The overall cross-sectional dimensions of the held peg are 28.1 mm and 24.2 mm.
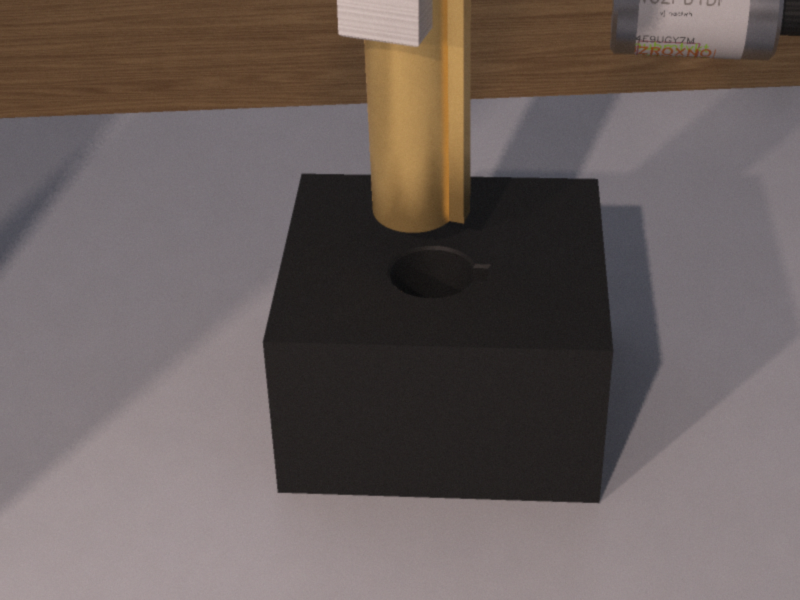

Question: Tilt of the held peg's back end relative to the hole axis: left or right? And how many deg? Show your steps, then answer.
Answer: Tip at (414, 207)
50 mm back along its center line: (410, 55)
If it were straight, that would be at (411, 51)
The difference has a component of 1.8 px left
At about 3.72 px/mm, that's 1.8 / 3.72 = 0.5 mm
Its back end leans asin(0.5 / 50) = 1° that way, so its tip points right
=> Left, 1 degree

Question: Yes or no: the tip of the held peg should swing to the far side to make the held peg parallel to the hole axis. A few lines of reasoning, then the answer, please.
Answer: If it were straight, the held peg would be seen about 57° from end-on
It's seen about 55° from end-on
Its back end leans 57 - 55 = 2° to the near side, so its tip points to the far side
=> No

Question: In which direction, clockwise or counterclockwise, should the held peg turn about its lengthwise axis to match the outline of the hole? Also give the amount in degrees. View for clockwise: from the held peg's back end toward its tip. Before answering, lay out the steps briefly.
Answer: Across its tip, its midline runs from (369, 199) to (460, 216)
Matched to the hole, that would run from (366, 207) to (462, 208)
So it's rolled about 16° clockwise
=> Counterclockwise, 16 degrees

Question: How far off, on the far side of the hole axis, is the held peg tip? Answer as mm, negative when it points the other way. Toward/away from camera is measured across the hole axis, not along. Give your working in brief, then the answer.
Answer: Tip at (414, 207), hole at (432, 271)
Gap along the axis ≈ 14.3 mm
Pushed straight in, it lands at (414, 248)
Its miss has a component of 23.0 px to the far side
Scale that way ≈ 1.96 px/mm
Offset = 23.0 / 1.96 = 11.7 mm
=> 11.7
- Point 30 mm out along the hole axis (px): (431, 183)
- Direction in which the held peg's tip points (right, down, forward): [0.03, 0.77, 0.63]
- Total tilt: 2 degrees
